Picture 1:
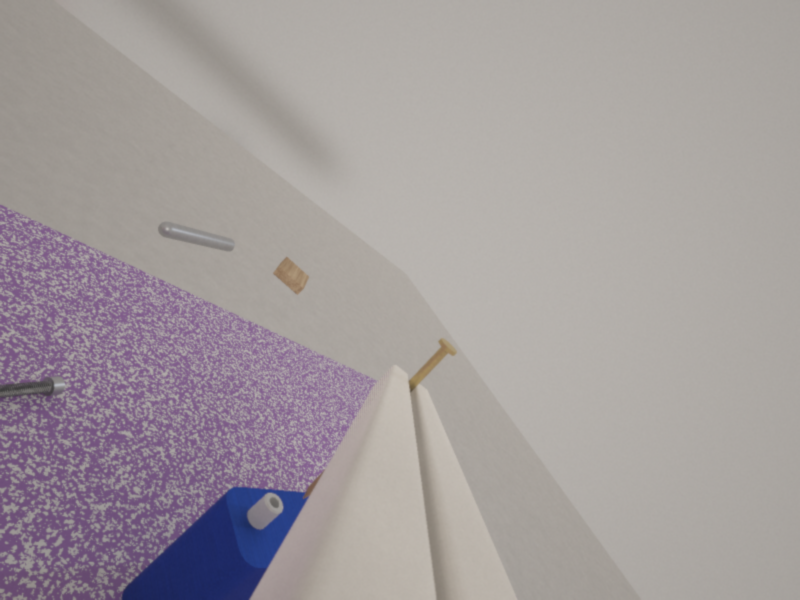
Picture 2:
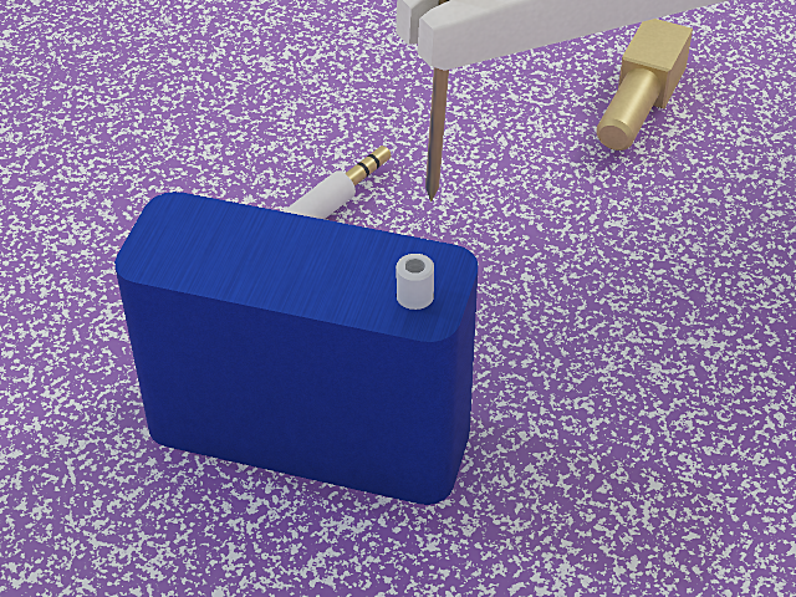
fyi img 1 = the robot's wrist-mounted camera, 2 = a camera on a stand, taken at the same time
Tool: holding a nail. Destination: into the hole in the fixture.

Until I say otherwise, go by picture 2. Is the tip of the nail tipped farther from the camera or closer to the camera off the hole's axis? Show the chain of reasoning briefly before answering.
If it were straight, the nail would be seen about 47° from end-on
It's seen about 43° from end-on
Its back end leans 47 - 43 = 4° closer to the camera, so its tip points farther from the camera
=> Farther

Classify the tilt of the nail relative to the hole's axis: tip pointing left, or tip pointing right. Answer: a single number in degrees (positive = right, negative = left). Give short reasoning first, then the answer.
Tip at (431, 200)
20 mm back along its center line: (438, 106)
If it were straight, that would be at (432, 101)
The difference has a component of 5.8 px right
At about 6.85 px/mm, that's 5.8 / 6.85 = 0.8 mm
Its back end leans asin(0.8 / 20) = 2° that way, so its tip points left
=> -2

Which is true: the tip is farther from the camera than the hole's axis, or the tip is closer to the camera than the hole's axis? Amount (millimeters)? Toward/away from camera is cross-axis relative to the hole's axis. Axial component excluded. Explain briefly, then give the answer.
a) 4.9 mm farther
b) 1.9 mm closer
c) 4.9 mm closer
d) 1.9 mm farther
Picture 2: tip at (431, 200), hole at (415, 265)
Picture 1: tip at (303, 498), hole at (274, 502)
Let g be the gap along the axis, d the offset away from picture 2's camera, and s the offset to the right in picture 2
s ≈ 2.4 mm
In picture 2 it looks 10.1 mm out along the axis: 0.7 g + 0.72 d - 0.01 s = 10.1
In picture 1 it looks 5.5 mm out along the axis: 0.81 g - 0.17 d - 0.56 s = 5.5
Solving: g = 9.5 mm, d = 4.9 mm
=> a

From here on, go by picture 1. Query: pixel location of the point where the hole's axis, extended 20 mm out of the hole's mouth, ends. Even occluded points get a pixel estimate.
(327, 454)

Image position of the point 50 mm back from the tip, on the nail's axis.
(439, 355)

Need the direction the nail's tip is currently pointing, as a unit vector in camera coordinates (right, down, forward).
[-0.66, 0.73, 0.20]

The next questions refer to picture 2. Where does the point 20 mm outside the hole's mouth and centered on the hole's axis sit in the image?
(415, 171)

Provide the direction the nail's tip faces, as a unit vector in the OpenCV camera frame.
[-0.04, 0.64, 0.77]

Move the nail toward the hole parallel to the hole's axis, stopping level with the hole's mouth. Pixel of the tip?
(430, 243)

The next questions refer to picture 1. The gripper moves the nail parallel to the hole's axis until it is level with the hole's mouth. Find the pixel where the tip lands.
(277, 521)

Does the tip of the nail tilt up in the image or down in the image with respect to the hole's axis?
Down

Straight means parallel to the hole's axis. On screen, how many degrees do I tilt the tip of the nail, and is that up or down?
4°, up
